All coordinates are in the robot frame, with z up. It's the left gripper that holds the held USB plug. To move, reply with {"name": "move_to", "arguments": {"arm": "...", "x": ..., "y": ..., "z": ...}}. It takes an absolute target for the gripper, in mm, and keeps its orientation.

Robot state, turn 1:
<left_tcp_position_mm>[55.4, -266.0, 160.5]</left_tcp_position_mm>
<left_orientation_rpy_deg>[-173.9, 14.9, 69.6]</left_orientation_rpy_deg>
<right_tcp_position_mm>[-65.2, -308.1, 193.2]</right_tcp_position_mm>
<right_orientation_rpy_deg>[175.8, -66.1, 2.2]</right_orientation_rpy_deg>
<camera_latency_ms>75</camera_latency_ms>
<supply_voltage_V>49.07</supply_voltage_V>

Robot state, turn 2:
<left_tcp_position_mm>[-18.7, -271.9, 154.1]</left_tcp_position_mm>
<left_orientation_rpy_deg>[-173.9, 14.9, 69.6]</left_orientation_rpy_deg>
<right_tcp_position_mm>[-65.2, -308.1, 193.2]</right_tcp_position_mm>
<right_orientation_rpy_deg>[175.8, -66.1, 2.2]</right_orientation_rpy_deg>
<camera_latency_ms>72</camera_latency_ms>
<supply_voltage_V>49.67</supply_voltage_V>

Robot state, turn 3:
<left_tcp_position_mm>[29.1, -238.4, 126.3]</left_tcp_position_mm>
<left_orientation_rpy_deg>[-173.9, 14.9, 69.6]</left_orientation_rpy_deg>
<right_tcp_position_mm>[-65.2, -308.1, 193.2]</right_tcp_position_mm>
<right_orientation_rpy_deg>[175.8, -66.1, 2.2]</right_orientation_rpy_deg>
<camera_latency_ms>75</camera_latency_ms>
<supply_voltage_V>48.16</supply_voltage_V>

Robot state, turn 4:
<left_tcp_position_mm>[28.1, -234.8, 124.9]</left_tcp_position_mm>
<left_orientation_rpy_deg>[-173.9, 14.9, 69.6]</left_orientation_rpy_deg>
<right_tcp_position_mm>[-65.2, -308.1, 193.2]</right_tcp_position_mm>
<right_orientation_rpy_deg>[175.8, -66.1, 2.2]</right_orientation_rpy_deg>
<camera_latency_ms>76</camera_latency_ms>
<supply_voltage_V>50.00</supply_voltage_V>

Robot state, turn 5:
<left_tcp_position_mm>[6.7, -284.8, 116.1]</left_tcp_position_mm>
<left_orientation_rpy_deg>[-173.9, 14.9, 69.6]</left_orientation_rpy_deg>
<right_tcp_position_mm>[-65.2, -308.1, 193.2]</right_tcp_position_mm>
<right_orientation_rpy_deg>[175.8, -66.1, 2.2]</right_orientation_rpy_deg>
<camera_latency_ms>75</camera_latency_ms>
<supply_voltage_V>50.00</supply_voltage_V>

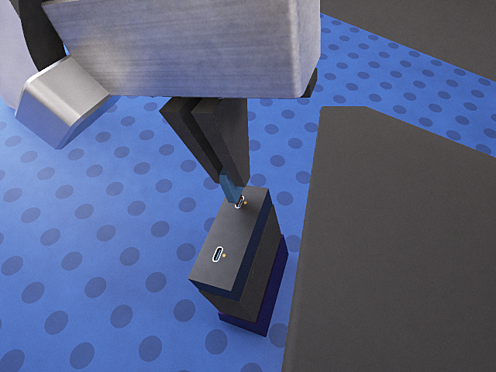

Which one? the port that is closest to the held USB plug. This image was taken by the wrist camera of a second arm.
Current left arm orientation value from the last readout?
[-173.9, 14.9, 69.6]
